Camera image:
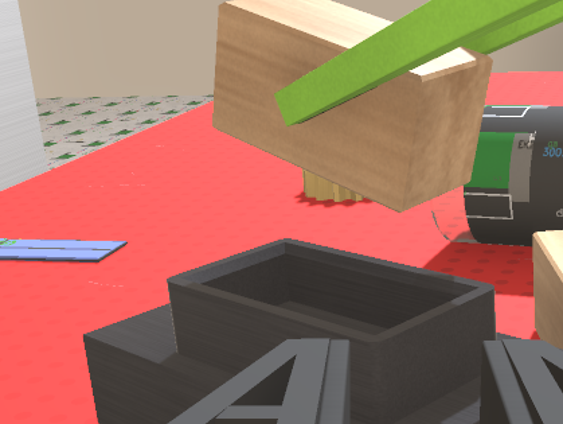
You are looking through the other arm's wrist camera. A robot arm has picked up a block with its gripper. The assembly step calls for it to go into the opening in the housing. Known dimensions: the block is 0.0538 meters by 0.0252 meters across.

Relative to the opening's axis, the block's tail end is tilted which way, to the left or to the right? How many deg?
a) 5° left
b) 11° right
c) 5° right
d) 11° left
b

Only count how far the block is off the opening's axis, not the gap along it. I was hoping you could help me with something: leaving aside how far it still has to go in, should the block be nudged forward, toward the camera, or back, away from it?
forward

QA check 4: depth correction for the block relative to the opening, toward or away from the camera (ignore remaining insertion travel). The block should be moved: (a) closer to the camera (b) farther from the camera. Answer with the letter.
a

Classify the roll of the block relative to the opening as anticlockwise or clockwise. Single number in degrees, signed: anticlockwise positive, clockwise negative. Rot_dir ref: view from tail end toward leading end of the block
6

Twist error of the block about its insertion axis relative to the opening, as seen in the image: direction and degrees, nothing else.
counterclockwise 6°

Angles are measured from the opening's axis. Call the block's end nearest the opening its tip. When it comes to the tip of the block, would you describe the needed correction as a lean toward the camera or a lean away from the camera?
Toward

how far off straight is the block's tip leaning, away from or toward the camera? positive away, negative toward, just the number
+11°

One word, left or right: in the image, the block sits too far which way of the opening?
right
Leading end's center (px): (338, 156)
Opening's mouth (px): (323, 282)
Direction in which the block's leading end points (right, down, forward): [-0.13, 0.86, 0.50]
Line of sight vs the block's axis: 67°
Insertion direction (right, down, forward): [0.07, 0.94, 0.35]
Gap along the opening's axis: 22 mm
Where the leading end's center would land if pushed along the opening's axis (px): (346, 252)
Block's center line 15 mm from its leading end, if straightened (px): (333, 88)
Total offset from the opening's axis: 20 mm
